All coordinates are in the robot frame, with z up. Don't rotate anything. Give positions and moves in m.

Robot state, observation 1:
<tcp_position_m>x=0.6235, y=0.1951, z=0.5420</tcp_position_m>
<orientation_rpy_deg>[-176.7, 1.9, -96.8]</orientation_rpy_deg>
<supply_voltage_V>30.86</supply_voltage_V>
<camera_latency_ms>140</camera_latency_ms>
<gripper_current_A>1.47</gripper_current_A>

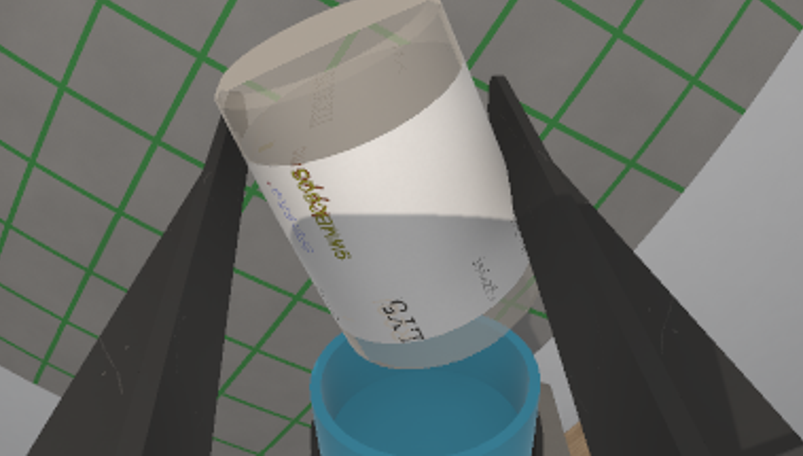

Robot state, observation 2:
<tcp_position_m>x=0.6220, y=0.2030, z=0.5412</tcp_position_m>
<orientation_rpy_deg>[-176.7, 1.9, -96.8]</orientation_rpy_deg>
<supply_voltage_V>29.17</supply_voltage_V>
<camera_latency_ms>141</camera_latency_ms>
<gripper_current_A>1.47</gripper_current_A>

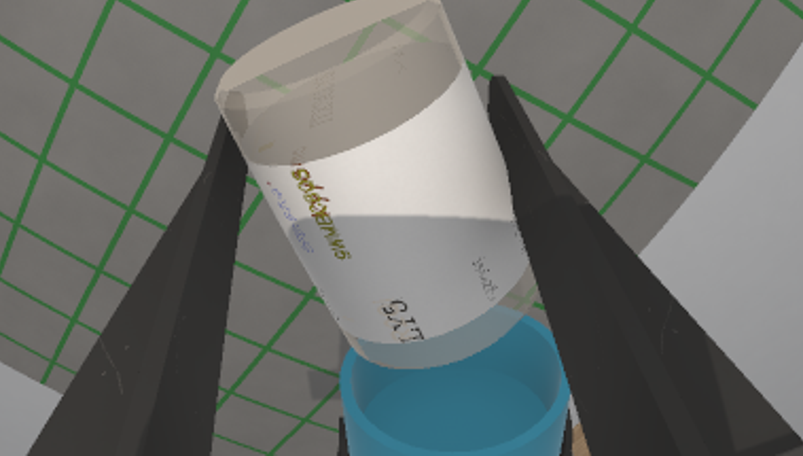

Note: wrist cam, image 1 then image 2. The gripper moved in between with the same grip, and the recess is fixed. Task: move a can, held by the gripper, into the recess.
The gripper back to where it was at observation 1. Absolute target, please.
x=0.6235, y=0.1951, z=0.5420

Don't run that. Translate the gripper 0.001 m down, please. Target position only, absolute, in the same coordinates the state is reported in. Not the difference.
x=0.6220, y=0.2030, z=0.5402
